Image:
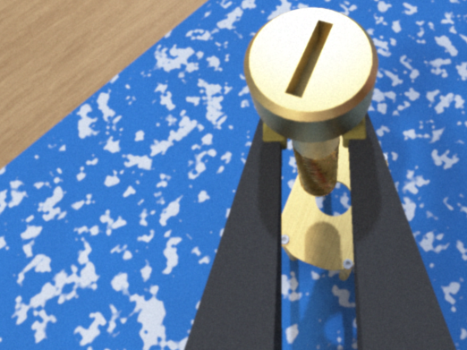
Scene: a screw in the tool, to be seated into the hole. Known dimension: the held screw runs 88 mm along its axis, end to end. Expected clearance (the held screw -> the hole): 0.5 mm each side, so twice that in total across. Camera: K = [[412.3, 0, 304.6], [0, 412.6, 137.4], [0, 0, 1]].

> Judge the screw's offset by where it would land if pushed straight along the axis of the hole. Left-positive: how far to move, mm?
-6.6 mm
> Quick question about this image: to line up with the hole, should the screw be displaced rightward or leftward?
It should be displaced rightward.
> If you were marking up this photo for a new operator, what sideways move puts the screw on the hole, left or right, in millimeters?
Right, 6.6 mm
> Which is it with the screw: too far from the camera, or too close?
Too far from the camera, 2.8 mm.
